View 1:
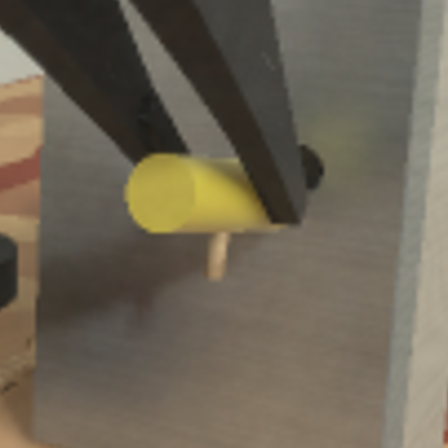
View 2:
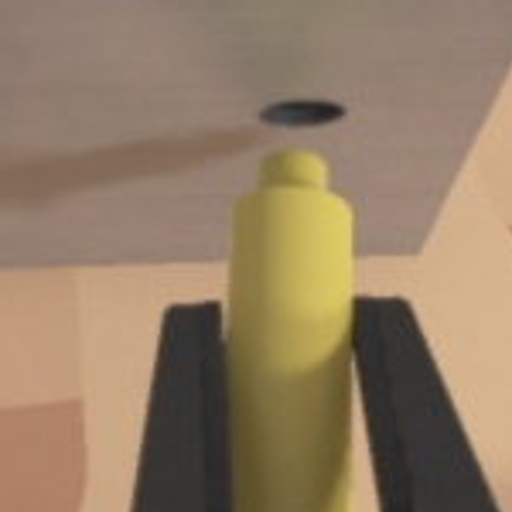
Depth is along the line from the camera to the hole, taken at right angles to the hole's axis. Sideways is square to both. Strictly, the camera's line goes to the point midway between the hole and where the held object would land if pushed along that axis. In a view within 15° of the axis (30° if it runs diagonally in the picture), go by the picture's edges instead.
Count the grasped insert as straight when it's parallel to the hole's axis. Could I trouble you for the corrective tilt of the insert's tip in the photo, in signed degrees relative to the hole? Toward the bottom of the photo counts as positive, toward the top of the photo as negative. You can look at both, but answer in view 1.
-11.4°
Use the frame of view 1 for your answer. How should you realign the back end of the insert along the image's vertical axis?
Tilt it down
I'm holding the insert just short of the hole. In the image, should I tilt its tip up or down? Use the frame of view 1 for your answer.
Up
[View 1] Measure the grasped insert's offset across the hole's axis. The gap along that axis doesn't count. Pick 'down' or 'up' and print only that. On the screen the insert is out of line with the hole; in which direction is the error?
down
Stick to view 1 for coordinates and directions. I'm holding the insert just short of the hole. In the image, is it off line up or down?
down
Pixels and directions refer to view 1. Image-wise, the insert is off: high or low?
Low
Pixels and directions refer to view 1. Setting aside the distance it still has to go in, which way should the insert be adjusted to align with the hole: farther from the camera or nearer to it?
Nearer
